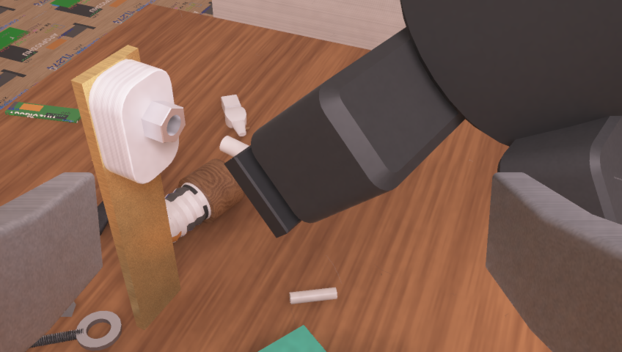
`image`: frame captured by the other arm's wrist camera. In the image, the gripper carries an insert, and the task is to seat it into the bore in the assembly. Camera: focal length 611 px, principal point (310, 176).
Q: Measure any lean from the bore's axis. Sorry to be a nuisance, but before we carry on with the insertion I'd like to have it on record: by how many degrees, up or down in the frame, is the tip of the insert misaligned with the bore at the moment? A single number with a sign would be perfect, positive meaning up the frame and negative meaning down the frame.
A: +5.5°
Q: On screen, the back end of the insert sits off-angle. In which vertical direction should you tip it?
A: Up
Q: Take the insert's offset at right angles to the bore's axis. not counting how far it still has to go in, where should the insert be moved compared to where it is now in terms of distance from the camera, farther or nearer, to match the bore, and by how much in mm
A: nearer, 2.4 mm
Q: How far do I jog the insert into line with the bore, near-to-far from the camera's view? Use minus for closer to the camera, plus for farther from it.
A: -2.4 mm
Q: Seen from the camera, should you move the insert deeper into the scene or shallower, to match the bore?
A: Shallower
